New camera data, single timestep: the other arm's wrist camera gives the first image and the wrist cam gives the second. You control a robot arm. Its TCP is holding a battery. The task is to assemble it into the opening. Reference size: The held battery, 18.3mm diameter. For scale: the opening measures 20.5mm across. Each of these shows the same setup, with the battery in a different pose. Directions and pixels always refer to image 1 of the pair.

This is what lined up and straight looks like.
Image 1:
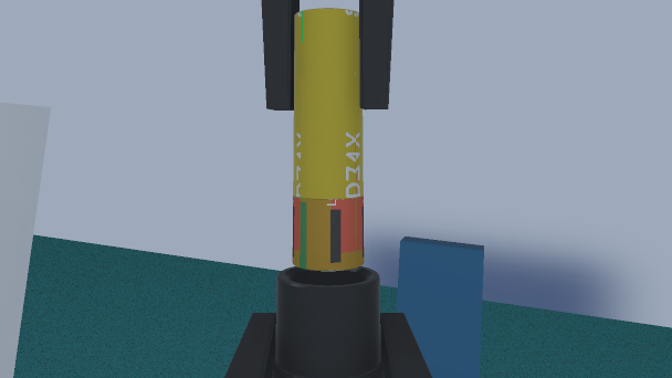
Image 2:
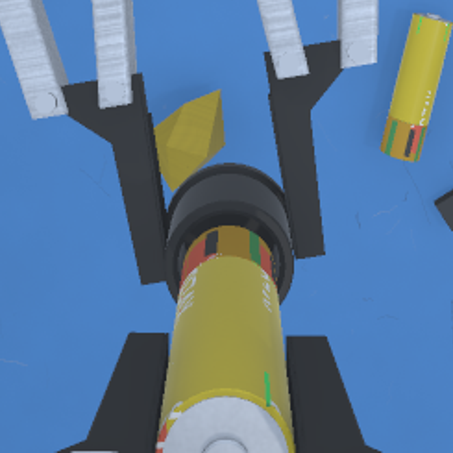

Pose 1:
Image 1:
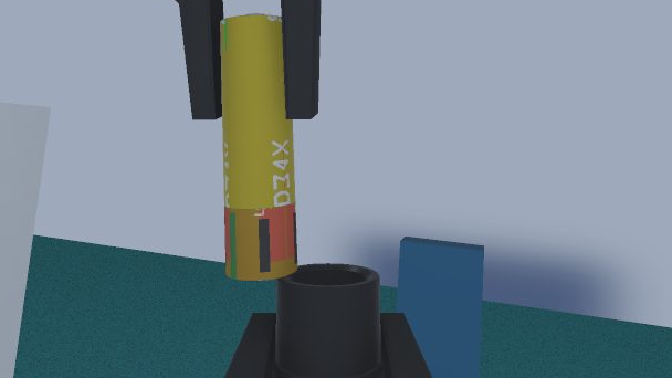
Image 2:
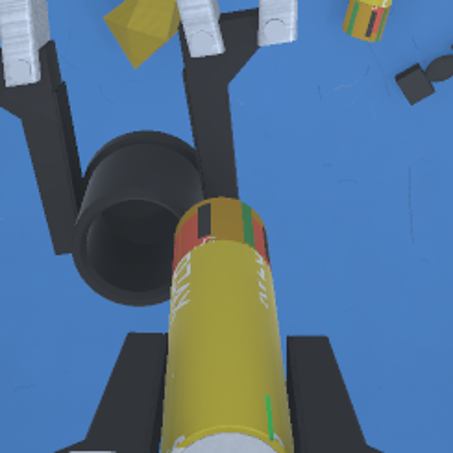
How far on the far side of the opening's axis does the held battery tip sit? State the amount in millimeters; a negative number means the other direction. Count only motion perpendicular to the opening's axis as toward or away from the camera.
1.1
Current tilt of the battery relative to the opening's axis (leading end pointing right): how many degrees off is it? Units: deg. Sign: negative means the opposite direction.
2
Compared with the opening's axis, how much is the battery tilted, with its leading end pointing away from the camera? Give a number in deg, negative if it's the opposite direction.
2
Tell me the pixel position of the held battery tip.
(262, 271)
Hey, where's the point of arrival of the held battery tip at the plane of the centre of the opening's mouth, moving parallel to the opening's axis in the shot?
(262, 273)

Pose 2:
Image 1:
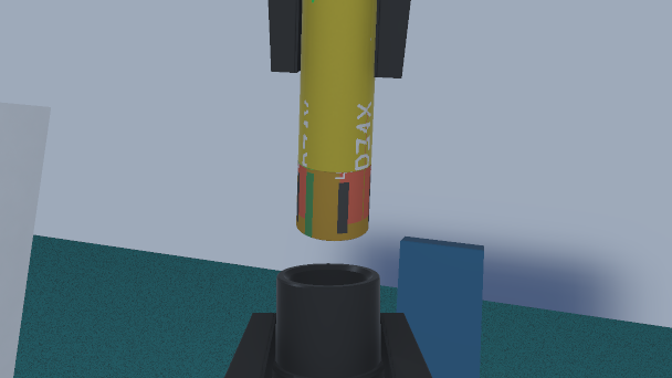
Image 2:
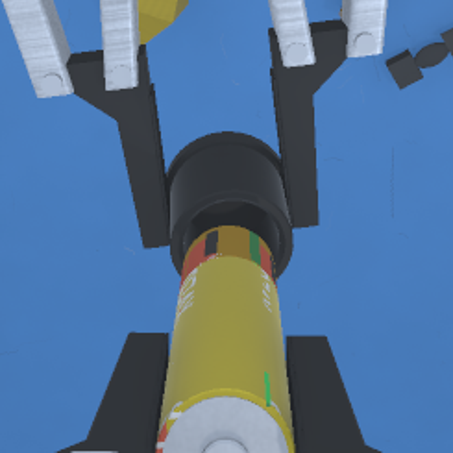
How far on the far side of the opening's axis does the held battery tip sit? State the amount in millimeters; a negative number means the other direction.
-2.8
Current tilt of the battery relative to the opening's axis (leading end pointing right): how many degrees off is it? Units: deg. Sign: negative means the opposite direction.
-2
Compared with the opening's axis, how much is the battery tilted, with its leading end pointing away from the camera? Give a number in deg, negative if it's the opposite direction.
15
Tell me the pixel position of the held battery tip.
(332, 226)
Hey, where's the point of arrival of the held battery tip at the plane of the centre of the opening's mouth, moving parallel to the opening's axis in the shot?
(332, 276)
